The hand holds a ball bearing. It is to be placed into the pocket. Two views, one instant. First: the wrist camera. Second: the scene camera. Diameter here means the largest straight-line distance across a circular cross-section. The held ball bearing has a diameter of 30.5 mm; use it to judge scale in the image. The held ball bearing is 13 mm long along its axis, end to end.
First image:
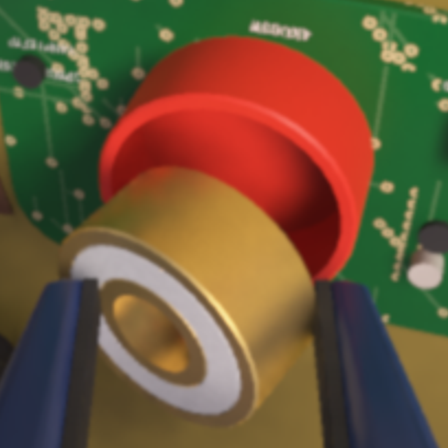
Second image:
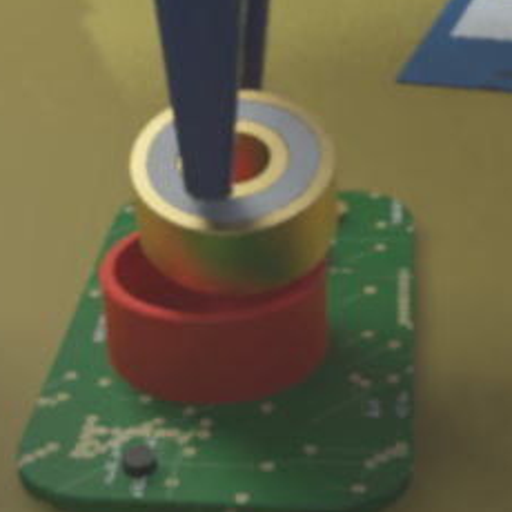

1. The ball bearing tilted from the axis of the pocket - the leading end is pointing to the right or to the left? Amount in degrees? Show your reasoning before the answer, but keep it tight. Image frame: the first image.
Leading end at [215, 269]
10 mm back along its center line: [166, 318]
If it were straight, that would be at [191, 327]
The difference has a component of 26.2 px to the left
At about 8.35 px/mm, that's 26.2 / 8.35 = 3.1 mm
Its rear end leans asin(3.1 / 10) = 18° that way, so its leading end points to the right
=> Right, 18°
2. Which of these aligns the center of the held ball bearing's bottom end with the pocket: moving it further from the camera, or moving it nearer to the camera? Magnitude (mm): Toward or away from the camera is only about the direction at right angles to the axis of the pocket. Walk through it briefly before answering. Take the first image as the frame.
The first image: leading end at [215, 269], pocket at [223, 209]
The second image: leading end at [237, 219], pocket at [213, 262]
Let g be the gap along the axis, d the offset away from the first image's camera, and s the offset to the right in the first image
s ≈ 2.1 mm
In the first image it looks 7.4 mm out along the axis: 0.7 g + 0.72 d - 0.01 s = 7.4
In the second image it looks 6.3 mm out along the axis: 0.88 g - 0.19 d + 0.43 s = 6.3
Solving: g = 6.9 mm, d = 3.6 mm
=> Nearer, 3.6 mm
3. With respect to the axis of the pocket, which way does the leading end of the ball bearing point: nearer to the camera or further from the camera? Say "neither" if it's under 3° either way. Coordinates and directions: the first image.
Nearer
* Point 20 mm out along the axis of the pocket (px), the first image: [174, 322]
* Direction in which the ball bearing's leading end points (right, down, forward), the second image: [0.07, 0.77, 0.64]
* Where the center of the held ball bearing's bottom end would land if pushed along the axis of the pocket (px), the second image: [239, 259]
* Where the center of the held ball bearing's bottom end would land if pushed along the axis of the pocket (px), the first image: [229, 233]
